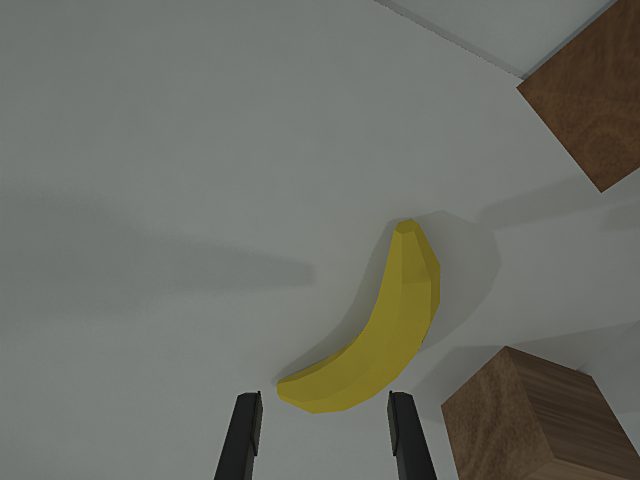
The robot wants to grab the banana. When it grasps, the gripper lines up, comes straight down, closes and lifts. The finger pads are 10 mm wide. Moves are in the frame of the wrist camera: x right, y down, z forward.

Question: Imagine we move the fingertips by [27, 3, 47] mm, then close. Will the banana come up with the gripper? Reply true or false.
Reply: false

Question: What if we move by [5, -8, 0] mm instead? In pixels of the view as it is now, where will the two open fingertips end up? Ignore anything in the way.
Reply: [277, 375] and [403, 374]

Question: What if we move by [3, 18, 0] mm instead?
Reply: [271, 458] and [397, 458]
